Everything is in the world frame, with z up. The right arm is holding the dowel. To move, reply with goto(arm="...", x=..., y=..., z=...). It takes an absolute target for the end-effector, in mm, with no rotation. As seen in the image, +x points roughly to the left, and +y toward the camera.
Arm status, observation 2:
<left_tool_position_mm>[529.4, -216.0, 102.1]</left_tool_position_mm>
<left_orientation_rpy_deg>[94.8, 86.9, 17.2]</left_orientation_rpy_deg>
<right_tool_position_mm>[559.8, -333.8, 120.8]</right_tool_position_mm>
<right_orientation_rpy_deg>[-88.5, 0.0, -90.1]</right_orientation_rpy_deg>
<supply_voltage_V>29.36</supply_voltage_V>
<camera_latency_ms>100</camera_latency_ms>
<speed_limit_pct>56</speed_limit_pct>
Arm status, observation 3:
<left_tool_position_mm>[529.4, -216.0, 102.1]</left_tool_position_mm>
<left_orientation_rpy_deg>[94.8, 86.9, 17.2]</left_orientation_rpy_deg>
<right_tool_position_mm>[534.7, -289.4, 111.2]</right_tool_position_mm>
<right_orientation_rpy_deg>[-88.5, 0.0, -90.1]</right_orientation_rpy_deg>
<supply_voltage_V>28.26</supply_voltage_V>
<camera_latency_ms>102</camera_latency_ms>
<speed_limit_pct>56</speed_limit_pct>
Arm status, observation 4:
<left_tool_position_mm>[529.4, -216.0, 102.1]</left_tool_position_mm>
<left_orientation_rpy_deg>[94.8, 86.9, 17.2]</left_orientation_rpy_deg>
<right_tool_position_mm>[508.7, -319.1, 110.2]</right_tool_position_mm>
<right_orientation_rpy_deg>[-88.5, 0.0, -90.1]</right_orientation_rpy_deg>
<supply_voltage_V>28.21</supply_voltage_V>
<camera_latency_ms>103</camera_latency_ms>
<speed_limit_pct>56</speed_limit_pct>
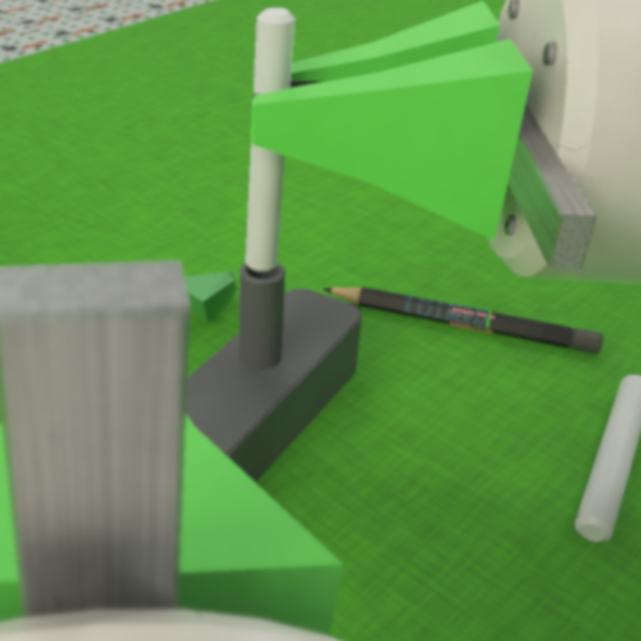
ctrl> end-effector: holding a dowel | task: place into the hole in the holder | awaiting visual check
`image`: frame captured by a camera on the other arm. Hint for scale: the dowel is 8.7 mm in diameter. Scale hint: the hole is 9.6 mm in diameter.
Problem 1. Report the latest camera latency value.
103 ms

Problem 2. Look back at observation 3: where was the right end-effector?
[534.7, -289.4, 111.2]

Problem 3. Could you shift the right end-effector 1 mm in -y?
goto(arm="right", x=508.7, y=-320.1, z=110.2)
